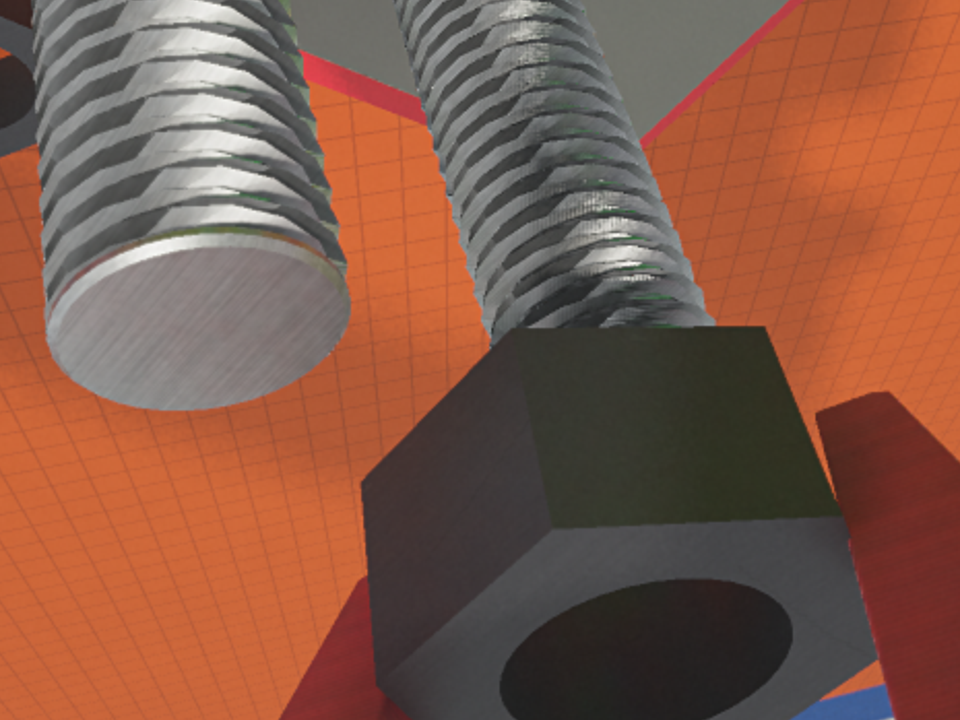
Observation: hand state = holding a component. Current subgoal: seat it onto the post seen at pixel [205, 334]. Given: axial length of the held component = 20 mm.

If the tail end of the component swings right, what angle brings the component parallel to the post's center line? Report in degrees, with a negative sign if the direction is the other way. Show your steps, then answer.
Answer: Leading end at [599, 470]
20 mm back along its center line: [646, 661]
If it were straight, that would be at [665, 676]
The difference has a component of 19.2 px left
At about 11.89 px/mm, that's 19.2 / 11.89 = 1.6 mm
Its tail end leans asin(1.6 / 20) = 5° that way, so its leading end points right
Answer: +5
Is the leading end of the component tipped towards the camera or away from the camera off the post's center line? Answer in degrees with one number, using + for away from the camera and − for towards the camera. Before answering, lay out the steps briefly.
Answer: If it were straight, the component would be seen about 65° from end-on
It's seen about 53° from end-on
Its tail end leans 65 - 53 = 12° towards the camera, so its leading end points away from the camera
Answer: +12
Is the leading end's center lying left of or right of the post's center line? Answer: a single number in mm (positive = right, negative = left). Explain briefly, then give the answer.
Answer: Leading end at [599, 470], post at [205, 334]
Gap along the axis ≈ 7.4 mm
Pushed straight on, it lands at [577, 403]
Its miss has a component of 341.7 px right
Scale that way ≈ 11.52 px/mm
Offset = 341.7 / 11.52 = 29.7 mm
Answer: +29.7
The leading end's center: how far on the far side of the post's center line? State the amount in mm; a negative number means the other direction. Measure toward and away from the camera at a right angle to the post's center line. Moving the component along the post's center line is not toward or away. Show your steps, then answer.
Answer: Leading end at [599, 470], post at [205, 334]
Gap along the axis ≈ 7.4 mm
Pushed straight on, it lands at [577, 403]
Its miss has a component of 154.2 px away from the camera
Scale that way ≈ 6.04 px/mm
Offset = 154.2 / 6.04 = 25.5 mm
Answer: +25.5
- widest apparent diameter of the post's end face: 288 px
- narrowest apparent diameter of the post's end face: 161 px
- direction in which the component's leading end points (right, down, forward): [-0.17, -0.67, 0.73]
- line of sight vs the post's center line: 55°
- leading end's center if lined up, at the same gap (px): [216, 415]
